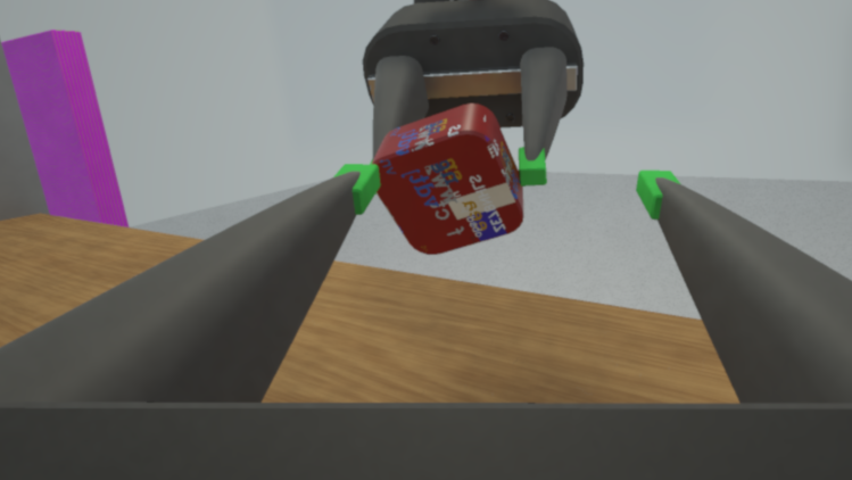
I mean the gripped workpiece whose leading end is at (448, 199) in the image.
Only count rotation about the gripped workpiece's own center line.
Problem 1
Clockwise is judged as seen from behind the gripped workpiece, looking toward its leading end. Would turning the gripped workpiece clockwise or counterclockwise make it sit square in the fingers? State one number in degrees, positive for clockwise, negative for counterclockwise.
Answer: -16
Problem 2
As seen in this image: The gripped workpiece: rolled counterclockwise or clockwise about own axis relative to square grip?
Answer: counterclockwise
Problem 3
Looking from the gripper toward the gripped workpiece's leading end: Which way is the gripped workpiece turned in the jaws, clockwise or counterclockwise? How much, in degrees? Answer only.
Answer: 16° clockwise
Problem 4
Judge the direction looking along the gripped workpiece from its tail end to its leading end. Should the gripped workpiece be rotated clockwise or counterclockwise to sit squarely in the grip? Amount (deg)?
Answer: 16° counterclockwise
